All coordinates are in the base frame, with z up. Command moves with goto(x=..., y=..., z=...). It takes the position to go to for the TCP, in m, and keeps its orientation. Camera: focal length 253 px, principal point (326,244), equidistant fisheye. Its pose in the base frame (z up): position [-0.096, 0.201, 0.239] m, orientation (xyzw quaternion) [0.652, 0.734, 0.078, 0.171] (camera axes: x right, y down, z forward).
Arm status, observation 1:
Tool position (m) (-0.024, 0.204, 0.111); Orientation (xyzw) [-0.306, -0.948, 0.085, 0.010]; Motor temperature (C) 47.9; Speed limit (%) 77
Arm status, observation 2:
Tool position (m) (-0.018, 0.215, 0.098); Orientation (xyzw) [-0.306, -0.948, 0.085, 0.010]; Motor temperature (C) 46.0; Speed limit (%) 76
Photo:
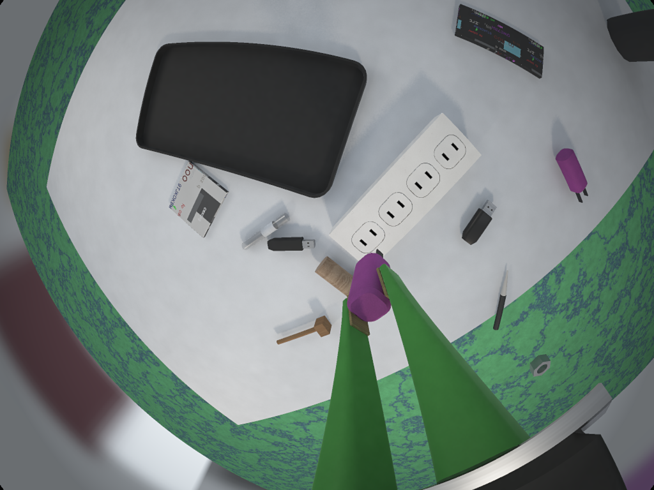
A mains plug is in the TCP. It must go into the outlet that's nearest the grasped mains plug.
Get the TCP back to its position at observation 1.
goto(x=-0.024, y=0.204, z=0.111)
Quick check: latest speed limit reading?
76%
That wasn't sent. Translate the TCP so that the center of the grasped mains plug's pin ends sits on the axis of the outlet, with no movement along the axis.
goto(x=-0.023, y=0.210, z=0.098)
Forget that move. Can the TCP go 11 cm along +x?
goto(x=0.092, y=0.215, z=0.098)
